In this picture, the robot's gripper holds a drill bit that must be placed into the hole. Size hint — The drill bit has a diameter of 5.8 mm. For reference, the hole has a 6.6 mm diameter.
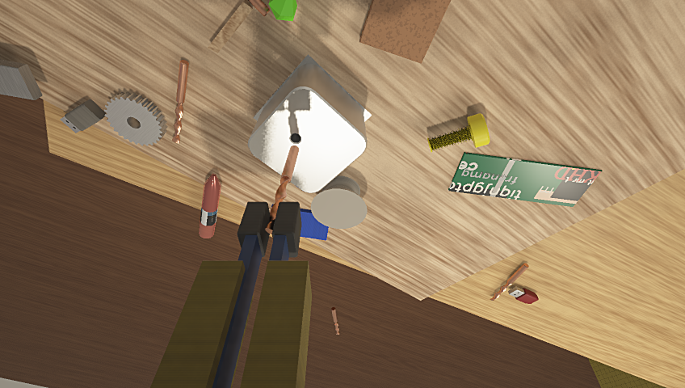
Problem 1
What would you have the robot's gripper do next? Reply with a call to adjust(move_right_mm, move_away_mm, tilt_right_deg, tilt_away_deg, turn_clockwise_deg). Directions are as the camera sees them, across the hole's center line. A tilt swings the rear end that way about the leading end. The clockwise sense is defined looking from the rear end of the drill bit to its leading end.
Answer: adjust(-0.9, -2.9, 2, -1, 0)
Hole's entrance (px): (295, 138)
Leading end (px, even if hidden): (294, 148)
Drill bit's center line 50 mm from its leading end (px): (279, 199)
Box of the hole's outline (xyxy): [290, 134, 300, 143]
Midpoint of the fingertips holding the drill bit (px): (275, 213)
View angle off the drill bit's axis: 32°
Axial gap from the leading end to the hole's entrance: 7.4 mm
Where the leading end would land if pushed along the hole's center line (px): (296, 143)
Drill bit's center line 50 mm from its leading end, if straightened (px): (283, 199)
